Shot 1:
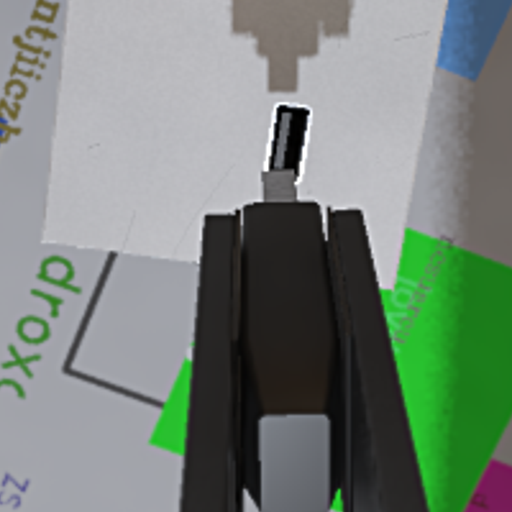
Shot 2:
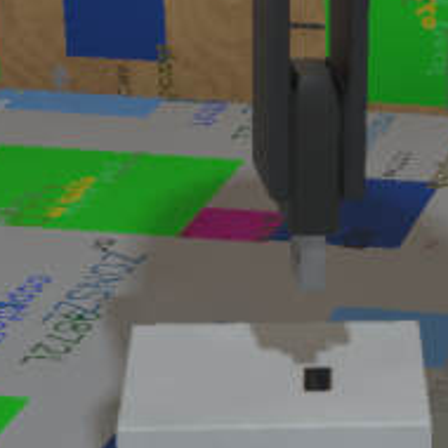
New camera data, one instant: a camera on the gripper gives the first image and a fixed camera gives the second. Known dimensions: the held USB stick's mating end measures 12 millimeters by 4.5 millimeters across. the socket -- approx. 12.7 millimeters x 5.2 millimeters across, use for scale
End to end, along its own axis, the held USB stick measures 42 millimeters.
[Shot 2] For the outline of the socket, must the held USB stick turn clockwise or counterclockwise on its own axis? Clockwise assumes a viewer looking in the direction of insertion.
Clockwise

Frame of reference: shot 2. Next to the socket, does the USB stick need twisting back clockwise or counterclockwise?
clockwise

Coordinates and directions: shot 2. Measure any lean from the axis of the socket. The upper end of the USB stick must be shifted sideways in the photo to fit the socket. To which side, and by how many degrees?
Left, 2°
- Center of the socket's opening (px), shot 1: [287, 143]
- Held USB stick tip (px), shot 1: [278, 209]
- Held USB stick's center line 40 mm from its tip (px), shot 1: [293, 448]
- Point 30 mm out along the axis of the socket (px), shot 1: [289, 254]
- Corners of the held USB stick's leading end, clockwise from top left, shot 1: [261, 169], [294, 168], [295, 248], [263, 249]
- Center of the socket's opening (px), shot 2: [317, 379]
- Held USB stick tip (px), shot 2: [307, 280]
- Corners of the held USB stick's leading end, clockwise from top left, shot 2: [290, 270], [313, 269], [324, 291], [300, 292]
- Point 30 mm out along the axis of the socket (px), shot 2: [313, 232]
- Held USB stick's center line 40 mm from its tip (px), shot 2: [310, 77]
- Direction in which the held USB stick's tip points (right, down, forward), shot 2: [-0.07, 0.89, 0.45]
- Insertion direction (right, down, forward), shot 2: [-0.03, 0.90, 0.44]
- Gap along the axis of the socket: 20.2 mm
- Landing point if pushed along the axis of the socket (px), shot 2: [310, 378]
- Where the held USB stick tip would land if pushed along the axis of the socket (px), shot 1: [279, 140]

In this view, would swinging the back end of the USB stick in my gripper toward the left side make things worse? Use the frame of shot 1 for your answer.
No
